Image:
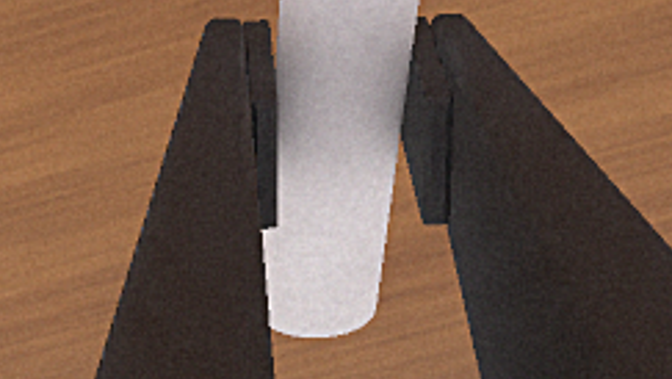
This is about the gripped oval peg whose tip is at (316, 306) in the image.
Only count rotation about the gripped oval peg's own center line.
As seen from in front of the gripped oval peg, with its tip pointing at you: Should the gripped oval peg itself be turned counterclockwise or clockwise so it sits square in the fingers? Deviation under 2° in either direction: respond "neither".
counterclockwise
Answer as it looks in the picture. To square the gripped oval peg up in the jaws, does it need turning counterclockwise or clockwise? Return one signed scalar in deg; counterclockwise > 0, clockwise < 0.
-4
